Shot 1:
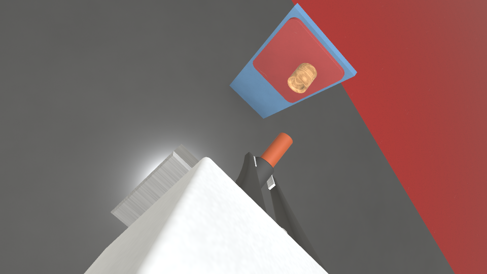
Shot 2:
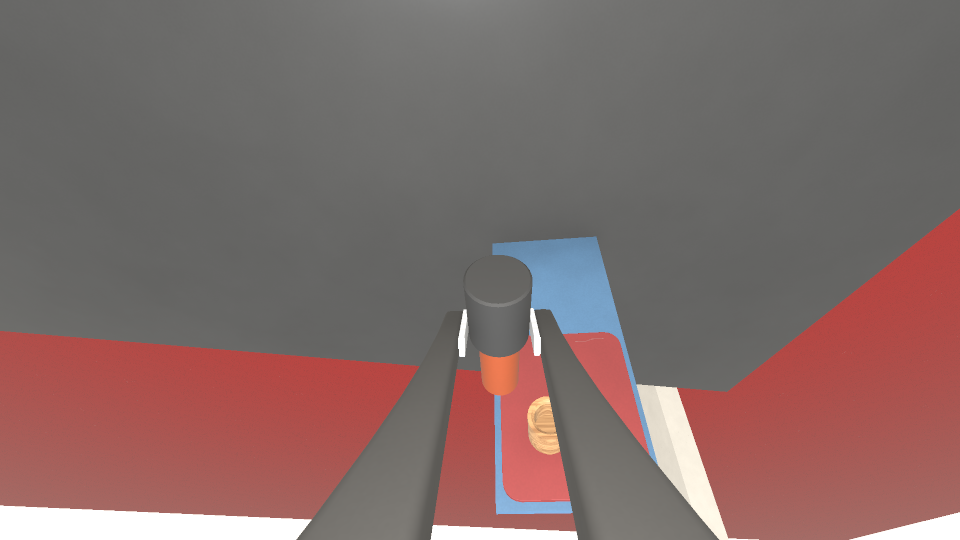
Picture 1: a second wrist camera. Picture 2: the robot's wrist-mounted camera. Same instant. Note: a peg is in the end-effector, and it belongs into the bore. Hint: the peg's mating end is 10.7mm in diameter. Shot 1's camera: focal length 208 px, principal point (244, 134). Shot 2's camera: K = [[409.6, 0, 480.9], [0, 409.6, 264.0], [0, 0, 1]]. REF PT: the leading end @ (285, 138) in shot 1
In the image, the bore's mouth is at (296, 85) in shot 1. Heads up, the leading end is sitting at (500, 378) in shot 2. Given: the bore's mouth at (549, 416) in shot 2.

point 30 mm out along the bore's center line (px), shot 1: (275, 112)
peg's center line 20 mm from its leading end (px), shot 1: (268, 159)
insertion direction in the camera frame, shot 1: [0.60, -0.73, 0.34]
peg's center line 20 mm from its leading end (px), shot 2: (499, 340)
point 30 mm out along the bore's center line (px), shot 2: (550, 377)
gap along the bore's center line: 41.8 mm
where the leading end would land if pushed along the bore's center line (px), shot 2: (507, 433)
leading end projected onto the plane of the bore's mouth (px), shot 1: (315, 97)
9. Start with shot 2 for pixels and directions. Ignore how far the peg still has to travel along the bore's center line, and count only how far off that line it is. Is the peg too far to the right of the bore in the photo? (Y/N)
N
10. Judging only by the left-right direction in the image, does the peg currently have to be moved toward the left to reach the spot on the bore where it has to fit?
No
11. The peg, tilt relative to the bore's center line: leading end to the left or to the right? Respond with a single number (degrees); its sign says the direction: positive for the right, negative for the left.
-3
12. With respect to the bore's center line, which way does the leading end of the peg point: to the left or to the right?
left
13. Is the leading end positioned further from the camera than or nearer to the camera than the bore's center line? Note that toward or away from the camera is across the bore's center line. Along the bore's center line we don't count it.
nearer
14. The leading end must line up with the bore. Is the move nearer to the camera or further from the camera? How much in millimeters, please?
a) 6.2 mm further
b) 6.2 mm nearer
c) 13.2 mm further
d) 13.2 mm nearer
a
